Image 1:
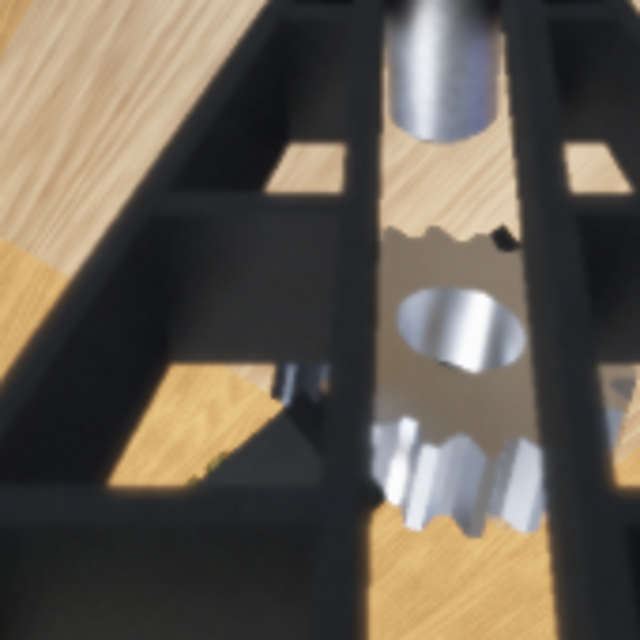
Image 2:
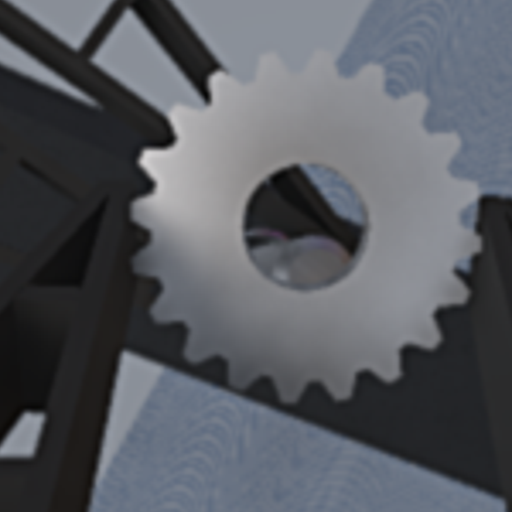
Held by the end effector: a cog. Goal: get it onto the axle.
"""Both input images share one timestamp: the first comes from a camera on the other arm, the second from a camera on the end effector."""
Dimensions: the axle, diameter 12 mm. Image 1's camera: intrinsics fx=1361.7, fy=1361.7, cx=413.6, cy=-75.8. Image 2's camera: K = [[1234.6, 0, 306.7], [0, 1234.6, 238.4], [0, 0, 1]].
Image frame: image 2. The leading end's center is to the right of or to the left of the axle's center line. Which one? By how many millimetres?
left, 6 mm
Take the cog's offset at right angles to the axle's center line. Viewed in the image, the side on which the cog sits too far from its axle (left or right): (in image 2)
Left
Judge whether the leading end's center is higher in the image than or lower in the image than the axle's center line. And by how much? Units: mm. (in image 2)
higher, 6 mm
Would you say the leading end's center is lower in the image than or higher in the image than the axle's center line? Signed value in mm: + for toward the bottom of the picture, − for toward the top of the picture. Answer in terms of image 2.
-6
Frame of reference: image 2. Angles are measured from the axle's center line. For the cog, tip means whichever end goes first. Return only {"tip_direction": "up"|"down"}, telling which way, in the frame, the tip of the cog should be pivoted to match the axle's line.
{"tip_direction": "down"}
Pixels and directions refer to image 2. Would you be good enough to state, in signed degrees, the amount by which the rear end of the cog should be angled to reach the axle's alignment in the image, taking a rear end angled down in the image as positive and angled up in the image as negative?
-5°
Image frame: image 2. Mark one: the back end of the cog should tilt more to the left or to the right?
right
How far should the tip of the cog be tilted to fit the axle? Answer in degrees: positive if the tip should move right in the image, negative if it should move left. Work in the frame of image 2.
-10°
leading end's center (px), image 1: (460, 327)
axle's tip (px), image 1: (443, 122)
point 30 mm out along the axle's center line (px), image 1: (442, 334)
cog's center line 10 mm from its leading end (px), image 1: (444, 401)
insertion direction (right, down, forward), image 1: [-0.01, -0.90, -0.44]
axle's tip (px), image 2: (317, 279)
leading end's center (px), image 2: (304, 224)
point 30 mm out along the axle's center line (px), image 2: (373, 277)
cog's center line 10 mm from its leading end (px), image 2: (305, 227)
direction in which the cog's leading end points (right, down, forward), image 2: [-0.02, -0.05, 1.00]
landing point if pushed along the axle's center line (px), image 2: (273, 232)
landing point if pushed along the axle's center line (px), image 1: (462, 170)
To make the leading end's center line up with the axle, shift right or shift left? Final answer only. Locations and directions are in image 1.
left
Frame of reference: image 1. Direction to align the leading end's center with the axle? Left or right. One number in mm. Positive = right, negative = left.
-2
